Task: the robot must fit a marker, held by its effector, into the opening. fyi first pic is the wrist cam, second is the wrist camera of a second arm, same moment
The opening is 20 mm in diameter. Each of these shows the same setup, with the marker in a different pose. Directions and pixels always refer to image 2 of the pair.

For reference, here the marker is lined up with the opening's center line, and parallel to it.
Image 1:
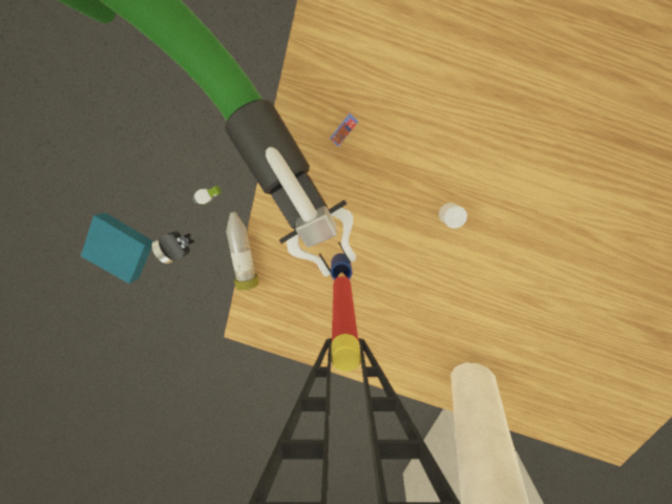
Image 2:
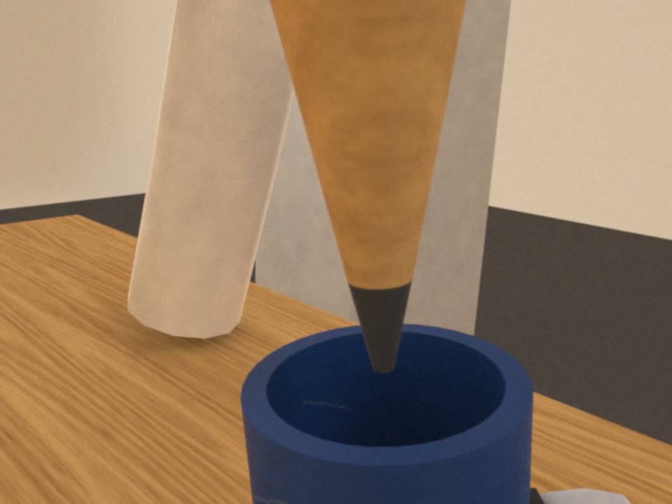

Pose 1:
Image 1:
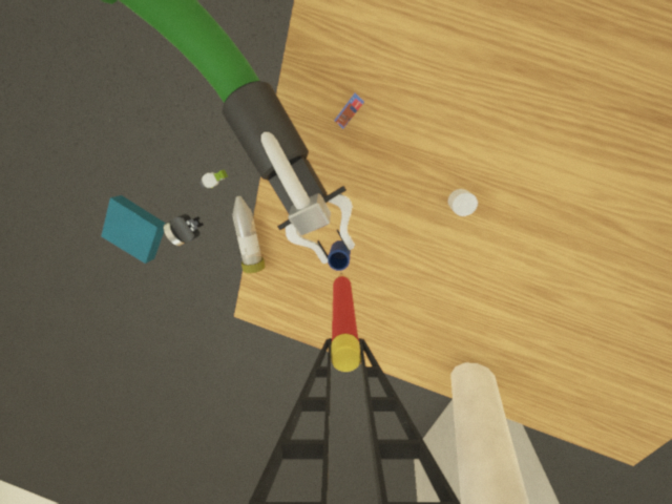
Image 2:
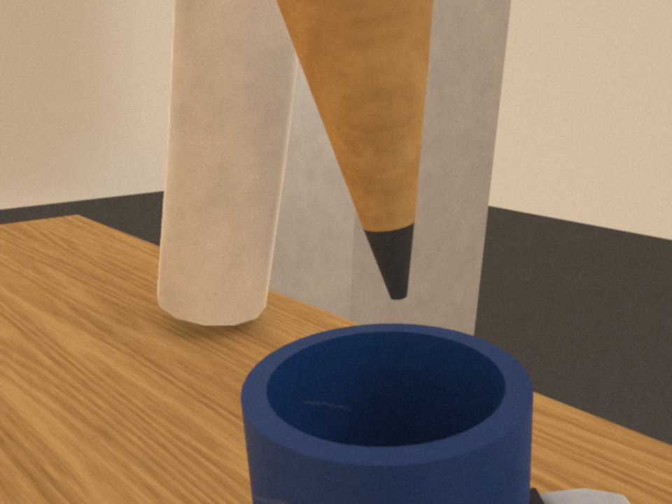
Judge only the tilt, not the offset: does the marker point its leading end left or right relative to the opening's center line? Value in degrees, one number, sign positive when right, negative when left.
6
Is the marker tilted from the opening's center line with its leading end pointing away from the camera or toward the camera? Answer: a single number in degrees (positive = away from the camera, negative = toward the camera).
2
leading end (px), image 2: (398, 296)
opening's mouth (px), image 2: (383, 378)
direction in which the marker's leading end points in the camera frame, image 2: [0.16, 0.94, 0.31]

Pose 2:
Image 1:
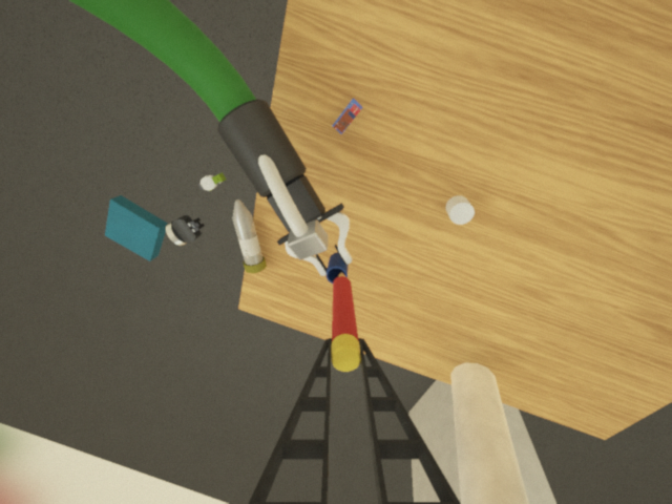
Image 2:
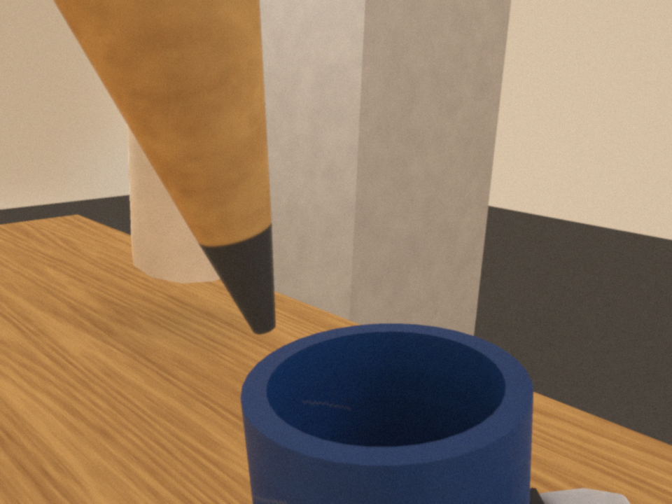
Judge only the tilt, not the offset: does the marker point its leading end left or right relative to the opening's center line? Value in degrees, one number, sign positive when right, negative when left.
9
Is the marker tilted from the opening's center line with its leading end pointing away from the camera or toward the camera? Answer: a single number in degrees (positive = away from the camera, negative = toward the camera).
7
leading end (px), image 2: (264, 327)
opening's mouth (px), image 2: (383, 378)
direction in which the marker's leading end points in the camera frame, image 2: [0.21, 0.89, 0.40]

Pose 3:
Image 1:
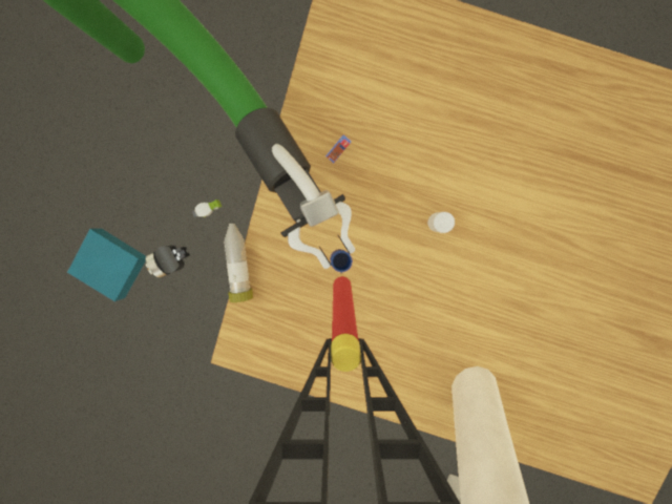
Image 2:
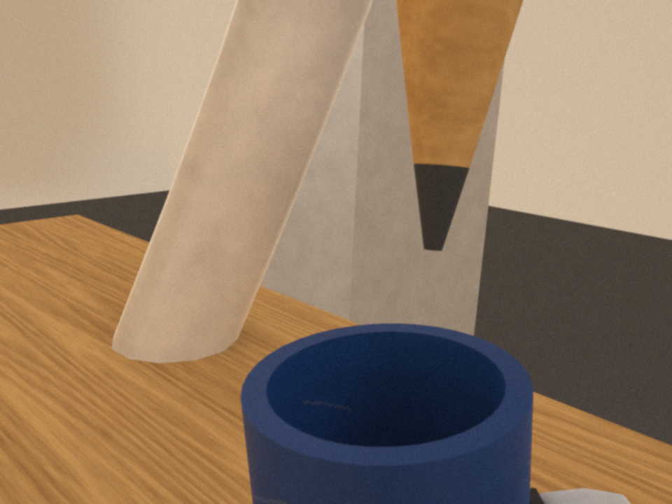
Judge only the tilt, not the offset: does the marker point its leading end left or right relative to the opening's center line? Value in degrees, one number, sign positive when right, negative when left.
-7
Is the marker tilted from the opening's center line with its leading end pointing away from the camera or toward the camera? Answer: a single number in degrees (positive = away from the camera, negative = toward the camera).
-11
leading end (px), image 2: (432, 249)
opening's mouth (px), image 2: (383, 378)
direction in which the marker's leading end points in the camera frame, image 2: [-0.08, 0.99, 0.11]

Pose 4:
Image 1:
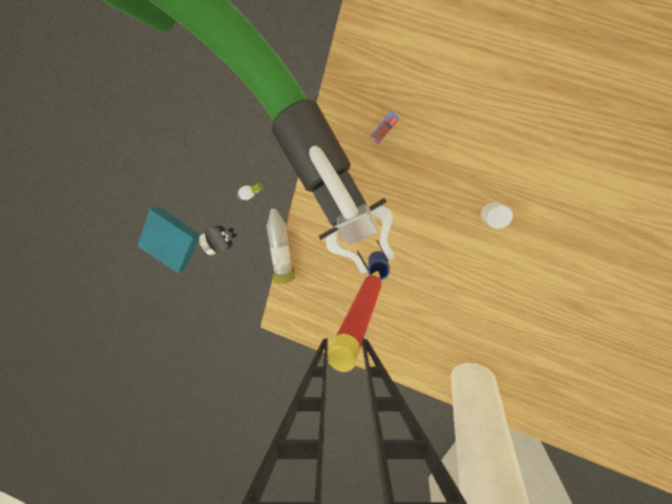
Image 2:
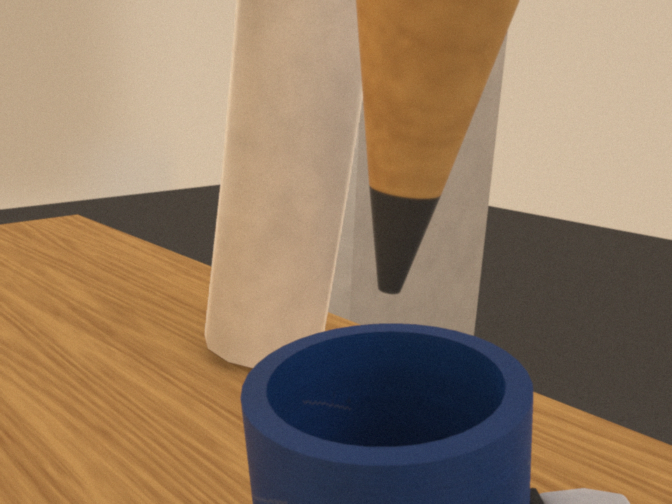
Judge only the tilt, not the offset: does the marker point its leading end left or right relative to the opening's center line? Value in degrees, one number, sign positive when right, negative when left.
-10
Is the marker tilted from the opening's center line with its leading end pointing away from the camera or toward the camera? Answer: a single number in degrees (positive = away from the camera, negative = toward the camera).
3
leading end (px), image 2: (389, 289)
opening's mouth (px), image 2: (383, 378)
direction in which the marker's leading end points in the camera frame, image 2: [-0.11, 0.93, 0.34]

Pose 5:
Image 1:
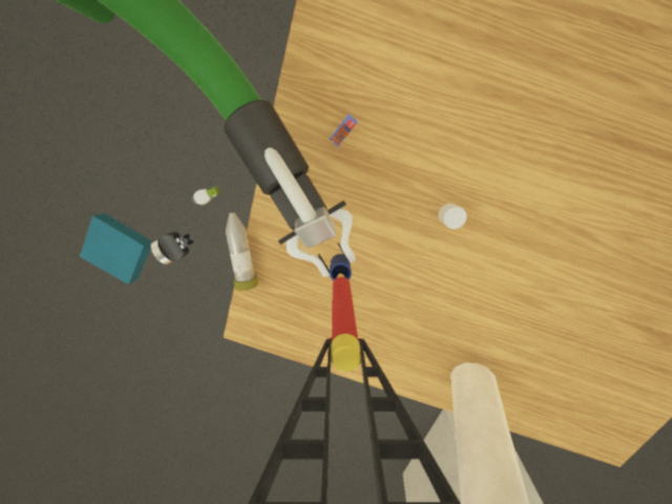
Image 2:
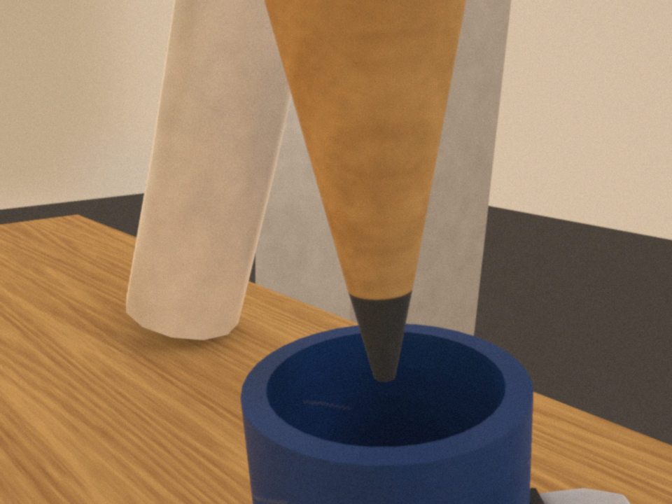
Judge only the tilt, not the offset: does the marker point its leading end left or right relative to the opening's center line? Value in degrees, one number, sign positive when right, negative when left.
0
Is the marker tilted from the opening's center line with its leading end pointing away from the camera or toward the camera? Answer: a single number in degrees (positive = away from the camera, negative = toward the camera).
0
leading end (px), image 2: (384, 376)
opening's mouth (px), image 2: (383, 378)
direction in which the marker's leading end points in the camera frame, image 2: [0.07, 0.96, 0.29]
